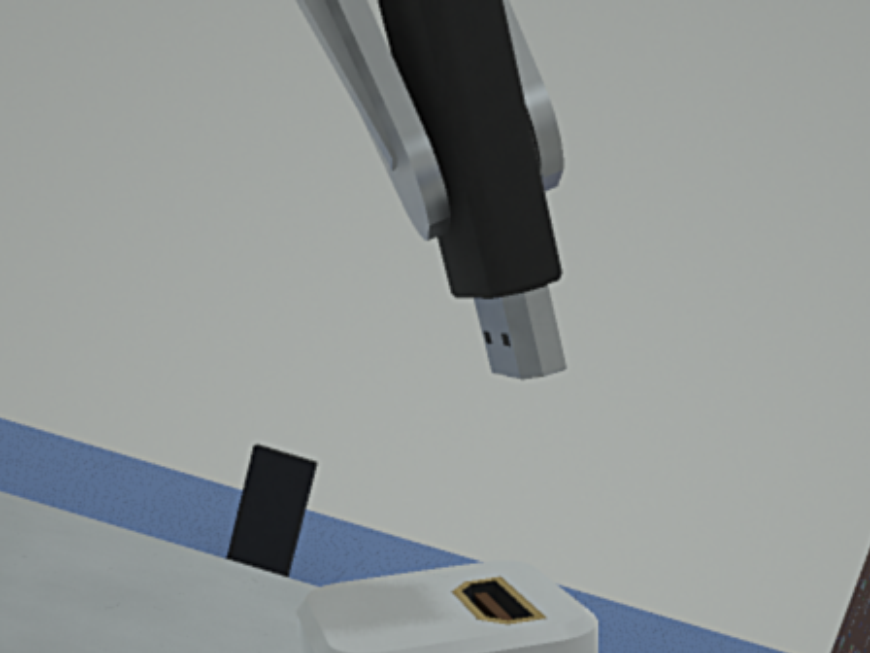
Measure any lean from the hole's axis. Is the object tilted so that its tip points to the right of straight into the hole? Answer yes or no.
yes
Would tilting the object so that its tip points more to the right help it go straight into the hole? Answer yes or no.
no
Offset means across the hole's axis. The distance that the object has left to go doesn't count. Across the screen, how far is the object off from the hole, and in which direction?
4.8 mm to the right
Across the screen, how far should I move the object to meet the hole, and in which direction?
4.8 mm to the left
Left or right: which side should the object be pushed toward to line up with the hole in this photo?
left
